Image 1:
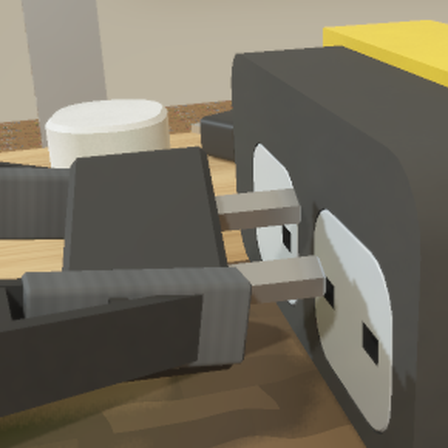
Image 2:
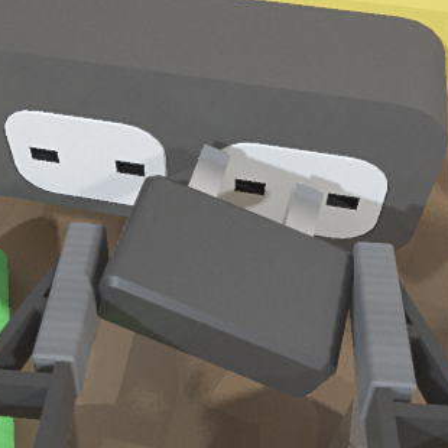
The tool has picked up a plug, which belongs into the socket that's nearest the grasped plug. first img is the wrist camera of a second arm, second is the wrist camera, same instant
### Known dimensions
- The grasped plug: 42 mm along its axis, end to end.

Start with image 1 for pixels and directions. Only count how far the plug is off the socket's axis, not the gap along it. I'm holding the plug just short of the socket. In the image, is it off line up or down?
up
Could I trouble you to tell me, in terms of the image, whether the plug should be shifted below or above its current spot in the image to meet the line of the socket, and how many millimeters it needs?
Below, 14.7 mm
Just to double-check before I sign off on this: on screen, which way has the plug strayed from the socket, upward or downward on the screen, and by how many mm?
Upward, 14.7 mm
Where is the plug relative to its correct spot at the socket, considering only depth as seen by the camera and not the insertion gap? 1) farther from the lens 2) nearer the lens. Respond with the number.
1
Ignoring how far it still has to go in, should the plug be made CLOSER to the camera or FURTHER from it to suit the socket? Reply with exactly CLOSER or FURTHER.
CLOSER
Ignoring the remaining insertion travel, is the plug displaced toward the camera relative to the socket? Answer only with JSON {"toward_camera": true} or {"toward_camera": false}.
{"toward_camera": false}
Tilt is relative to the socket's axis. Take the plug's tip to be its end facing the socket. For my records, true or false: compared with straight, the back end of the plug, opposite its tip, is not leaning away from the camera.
False
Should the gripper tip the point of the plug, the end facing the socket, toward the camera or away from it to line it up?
Away from it
